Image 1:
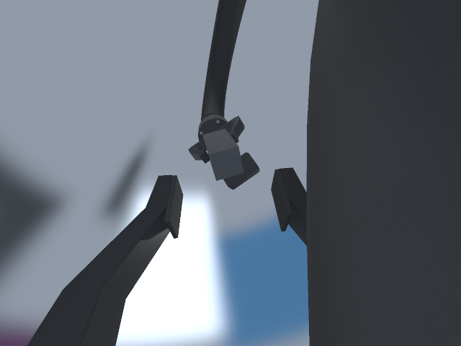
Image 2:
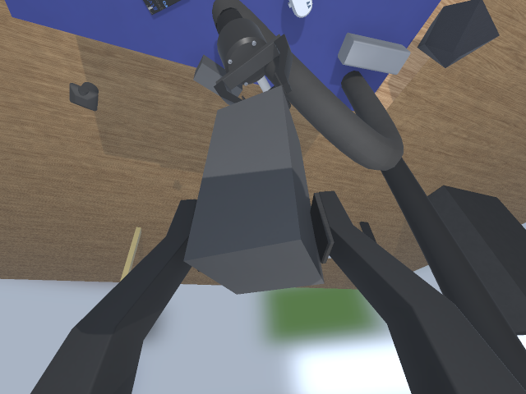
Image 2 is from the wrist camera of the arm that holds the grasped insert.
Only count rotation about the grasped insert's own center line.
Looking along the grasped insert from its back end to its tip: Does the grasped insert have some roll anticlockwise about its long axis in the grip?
Yes

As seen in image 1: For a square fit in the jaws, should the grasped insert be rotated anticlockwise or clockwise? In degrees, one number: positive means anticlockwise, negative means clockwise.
20.0

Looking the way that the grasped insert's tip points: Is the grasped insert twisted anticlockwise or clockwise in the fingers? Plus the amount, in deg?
20.0° anticlockwise

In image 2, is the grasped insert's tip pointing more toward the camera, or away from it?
Away
